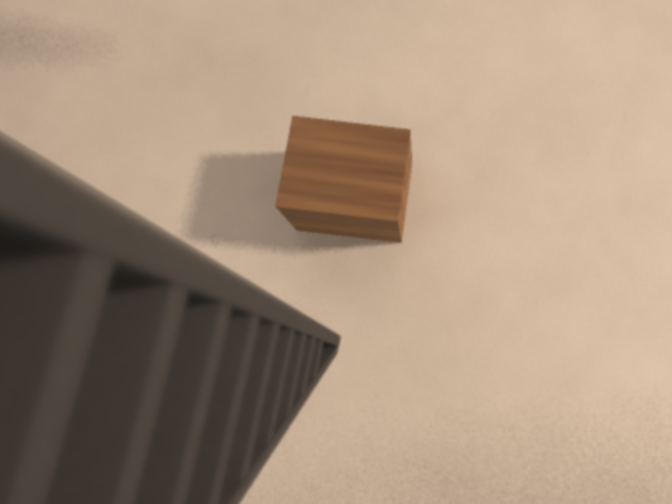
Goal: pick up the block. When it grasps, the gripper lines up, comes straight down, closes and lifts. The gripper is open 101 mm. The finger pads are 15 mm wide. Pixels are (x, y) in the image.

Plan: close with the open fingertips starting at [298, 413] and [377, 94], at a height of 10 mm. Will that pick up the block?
Yes
